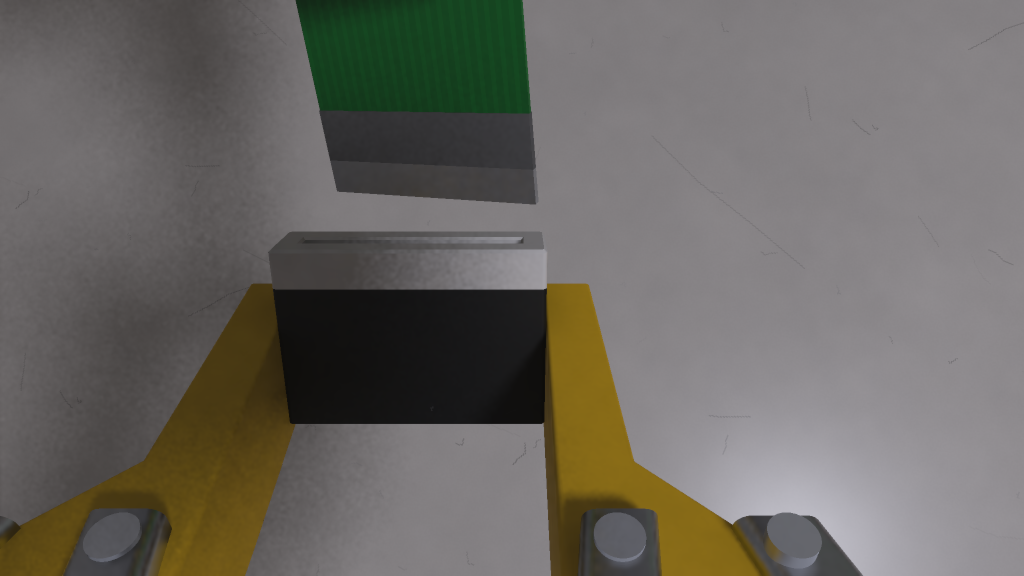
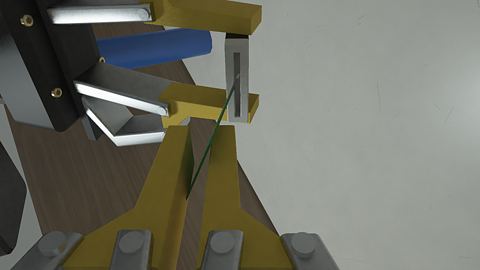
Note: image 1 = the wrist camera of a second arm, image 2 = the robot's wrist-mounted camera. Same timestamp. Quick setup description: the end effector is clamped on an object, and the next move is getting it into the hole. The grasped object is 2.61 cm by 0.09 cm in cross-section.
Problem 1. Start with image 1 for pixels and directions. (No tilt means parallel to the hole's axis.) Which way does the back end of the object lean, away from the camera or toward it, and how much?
Toward the camera, 7.6 degrees.

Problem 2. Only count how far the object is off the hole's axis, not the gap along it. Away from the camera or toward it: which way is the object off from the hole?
toward

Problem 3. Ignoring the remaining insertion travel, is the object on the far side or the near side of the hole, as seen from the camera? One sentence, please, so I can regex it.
It is on the near side.

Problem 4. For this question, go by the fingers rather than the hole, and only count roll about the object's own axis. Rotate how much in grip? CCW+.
+22.4°

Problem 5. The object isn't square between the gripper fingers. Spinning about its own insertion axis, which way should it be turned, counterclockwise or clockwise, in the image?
counterclockwise

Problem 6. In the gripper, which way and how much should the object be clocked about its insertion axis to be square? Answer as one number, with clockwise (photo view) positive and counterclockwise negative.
-22.4°

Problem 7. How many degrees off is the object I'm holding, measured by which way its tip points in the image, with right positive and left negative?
6.2°

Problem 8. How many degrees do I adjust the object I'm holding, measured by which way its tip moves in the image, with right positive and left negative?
-6.2°

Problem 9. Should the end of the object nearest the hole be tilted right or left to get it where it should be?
left

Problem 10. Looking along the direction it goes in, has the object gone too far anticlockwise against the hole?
No

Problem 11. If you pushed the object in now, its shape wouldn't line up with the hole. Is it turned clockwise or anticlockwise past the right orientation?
It's turned clockwise past it.

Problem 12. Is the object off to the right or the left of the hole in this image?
The right

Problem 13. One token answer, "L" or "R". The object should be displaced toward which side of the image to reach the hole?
L
